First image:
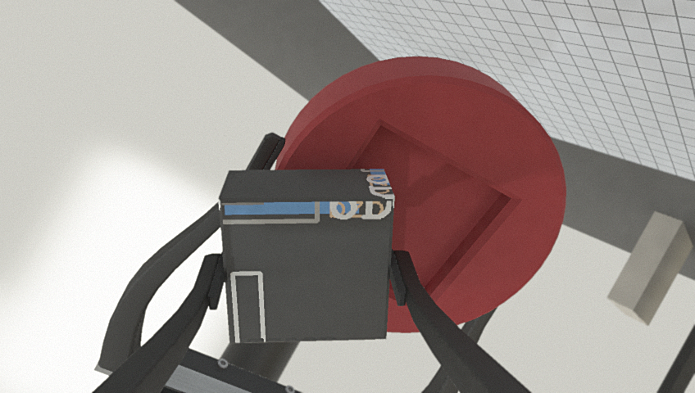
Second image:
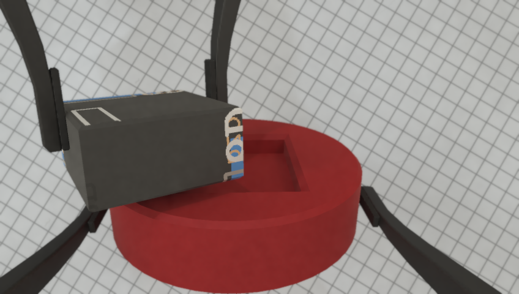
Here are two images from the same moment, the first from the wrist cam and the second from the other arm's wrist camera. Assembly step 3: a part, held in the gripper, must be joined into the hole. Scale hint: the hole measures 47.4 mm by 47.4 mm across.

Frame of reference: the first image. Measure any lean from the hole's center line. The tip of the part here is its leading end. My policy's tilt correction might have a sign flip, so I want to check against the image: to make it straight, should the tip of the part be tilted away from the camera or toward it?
The tip should be tilted toward the camera.
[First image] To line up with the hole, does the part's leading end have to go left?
no
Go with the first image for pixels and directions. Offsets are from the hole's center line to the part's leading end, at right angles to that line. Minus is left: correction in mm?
30 mm
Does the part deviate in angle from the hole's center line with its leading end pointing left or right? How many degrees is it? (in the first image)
3 deg left
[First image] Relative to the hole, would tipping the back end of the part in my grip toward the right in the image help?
No
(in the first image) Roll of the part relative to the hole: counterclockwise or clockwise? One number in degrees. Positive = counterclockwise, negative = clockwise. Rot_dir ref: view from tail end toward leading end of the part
30
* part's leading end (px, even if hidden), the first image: (307, 237)
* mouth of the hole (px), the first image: (404, 226)
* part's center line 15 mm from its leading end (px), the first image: (307, 261)
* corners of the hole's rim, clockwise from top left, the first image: (381, 127), (513, 201), (423, 308), (299, 249)
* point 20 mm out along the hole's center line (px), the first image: (413, 264)
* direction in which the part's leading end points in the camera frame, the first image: [-0.05, -0.38, 0.92]
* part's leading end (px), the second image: (148, 172)
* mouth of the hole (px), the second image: (227, 158)
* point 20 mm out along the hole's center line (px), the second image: (226, 105)
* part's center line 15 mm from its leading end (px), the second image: (144, 126)
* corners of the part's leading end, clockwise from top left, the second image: (67, 166), (184, 146), (239, 178), (92, 212)
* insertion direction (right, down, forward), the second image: [0.00, 0.93, 0.36]
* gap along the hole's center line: 3 mm
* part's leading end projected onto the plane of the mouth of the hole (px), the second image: (149, 180)
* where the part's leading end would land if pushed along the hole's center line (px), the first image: (307, 231)
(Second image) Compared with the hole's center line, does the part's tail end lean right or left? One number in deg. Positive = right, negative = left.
0
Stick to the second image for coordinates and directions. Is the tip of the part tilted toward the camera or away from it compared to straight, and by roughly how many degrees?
Toward the camera, 6°
